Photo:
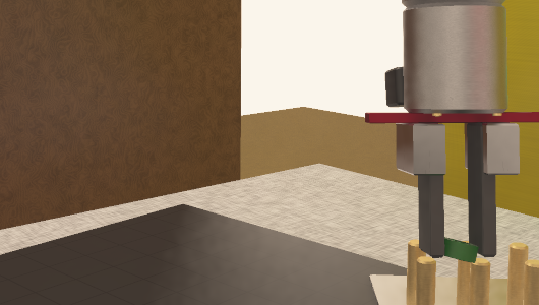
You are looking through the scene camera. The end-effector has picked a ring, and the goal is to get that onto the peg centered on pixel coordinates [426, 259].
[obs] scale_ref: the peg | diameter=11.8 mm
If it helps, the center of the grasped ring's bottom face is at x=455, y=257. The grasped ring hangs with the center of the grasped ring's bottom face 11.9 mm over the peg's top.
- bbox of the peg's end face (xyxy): [418, 256, 434, 261]
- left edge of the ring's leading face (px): x=436, y=252
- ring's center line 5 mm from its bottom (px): x=457, y=249
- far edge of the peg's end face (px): x=426, y=256
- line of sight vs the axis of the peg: 71°
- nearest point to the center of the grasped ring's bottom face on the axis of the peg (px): x=427, y=240
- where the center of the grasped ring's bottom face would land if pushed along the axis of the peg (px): x=455, y=277
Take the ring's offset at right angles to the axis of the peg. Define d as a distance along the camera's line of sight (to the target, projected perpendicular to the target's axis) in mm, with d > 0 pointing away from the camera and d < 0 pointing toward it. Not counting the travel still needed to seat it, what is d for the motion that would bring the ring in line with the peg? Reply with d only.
27.1
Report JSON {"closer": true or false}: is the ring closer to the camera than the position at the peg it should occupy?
{"closer": true}
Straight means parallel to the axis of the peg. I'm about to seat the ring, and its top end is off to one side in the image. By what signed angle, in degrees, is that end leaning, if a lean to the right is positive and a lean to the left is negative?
10°
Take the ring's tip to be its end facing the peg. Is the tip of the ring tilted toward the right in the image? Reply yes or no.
no
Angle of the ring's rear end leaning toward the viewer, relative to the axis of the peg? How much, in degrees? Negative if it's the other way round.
-15
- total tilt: 18°
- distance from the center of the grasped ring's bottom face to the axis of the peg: 31.9 mm
